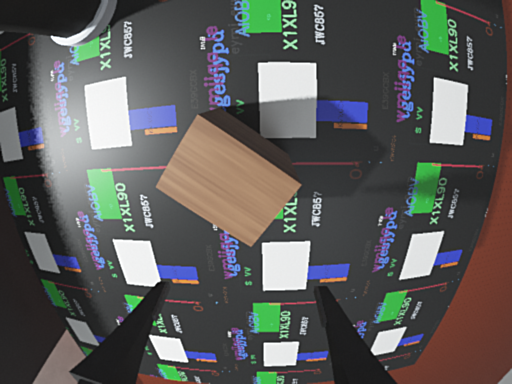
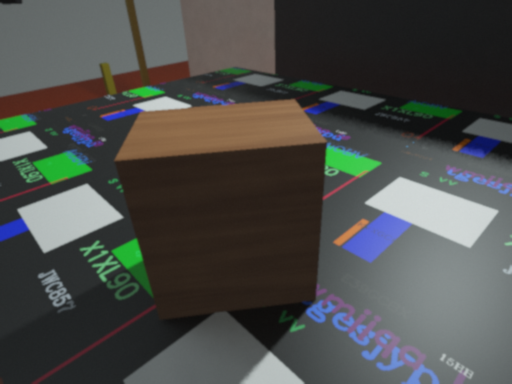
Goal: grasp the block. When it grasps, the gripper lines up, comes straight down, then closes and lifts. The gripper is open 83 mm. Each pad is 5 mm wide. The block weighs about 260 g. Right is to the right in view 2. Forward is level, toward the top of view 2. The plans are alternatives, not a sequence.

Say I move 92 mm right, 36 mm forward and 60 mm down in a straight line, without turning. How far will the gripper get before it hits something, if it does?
About 99 mm

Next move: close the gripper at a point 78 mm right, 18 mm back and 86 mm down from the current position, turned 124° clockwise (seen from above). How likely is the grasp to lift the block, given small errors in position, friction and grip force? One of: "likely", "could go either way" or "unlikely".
could go either way

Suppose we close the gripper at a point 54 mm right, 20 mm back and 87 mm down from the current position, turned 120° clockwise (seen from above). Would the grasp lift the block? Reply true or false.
true

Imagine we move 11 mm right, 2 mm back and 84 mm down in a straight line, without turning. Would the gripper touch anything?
No

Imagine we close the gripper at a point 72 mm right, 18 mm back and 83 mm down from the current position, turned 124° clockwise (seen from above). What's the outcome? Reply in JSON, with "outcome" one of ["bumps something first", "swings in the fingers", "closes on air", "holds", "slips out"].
{"outcome": "holds"}

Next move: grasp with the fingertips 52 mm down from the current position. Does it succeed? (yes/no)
no
